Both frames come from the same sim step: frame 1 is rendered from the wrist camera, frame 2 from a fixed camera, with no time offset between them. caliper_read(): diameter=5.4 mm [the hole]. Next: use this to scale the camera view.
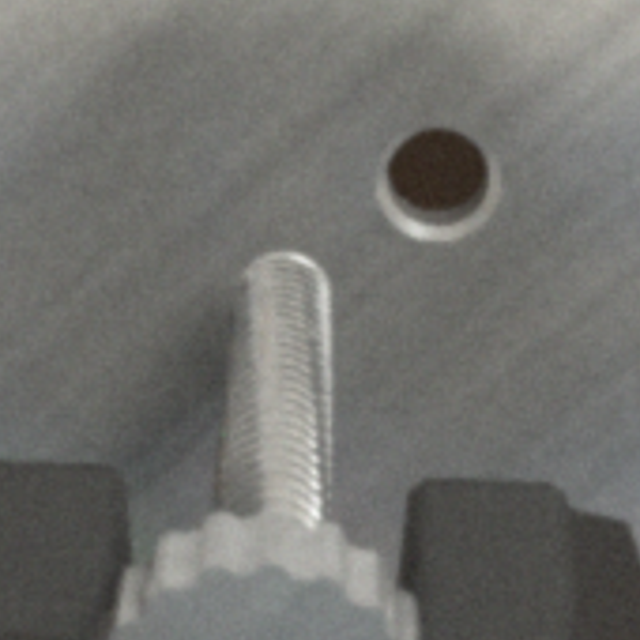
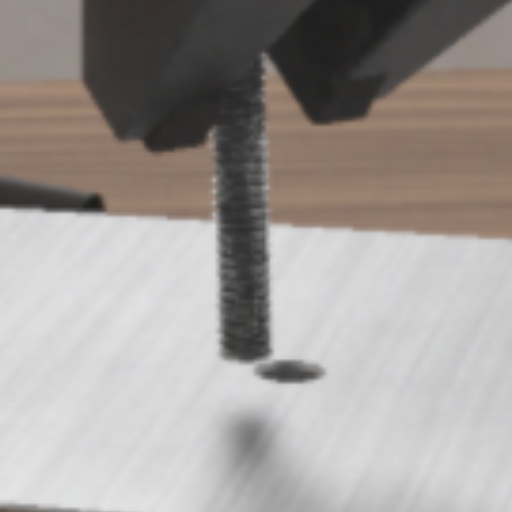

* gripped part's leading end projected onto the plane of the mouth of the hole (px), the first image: [285, 262]
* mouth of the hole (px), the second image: [289, 371]
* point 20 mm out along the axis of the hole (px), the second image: [284, 153]
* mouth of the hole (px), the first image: [438, 181]
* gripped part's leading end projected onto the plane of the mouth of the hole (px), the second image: [246, 400]
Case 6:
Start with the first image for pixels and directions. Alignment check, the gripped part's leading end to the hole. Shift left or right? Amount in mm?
right, 8 mm
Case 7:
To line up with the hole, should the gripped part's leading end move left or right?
right
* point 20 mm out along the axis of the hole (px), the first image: [462, 357]
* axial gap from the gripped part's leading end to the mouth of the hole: 4 mm
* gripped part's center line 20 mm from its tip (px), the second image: [239, 133]
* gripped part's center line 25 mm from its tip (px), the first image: [267, 571]
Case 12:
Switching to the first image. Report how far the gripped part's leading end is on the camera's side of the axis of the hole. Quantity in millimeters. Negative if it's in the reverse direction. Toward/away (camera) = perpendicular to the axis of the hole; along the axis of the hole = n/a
-4
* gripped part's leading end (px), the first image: [283, 296]
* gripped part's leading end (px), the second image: [245, 355]
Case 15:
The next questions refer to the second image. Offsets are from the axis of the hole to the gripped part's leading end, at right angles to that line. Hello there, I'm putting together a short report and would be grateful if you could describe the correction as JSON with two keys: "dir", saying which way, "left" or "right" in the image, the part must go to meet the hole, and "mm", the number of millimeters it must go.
{"dir": "right", "mm": 4}
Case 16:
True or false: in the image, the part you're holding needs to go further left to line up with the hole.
False
